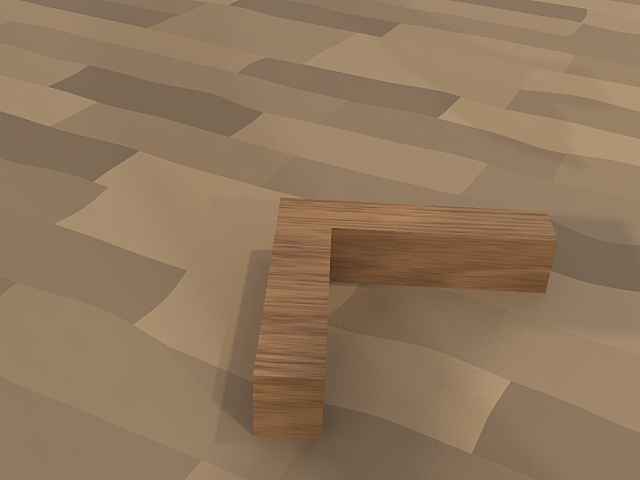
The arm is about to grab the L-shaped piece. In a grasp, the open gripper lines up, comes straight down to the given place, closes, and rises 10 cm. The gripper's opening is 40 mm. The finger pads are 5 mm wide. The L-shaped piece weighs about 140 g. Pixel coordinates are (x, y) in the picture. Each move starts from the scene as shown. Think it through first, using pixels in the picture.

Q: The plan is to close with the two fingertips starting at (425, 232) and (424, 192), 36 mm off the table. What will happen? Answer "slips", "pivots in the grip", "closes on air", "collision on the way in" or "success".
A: Way in: clear.
Between the pads: nothing. They close 4 mm short of it.
Answer: closes on air

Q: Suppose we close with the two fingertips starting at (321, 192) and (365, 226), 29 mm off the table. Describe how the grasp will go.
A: Way in: a finger hits the L-shaped piece at (367, 225).
Answer: A finger hits the L-shaped piece on the way in.
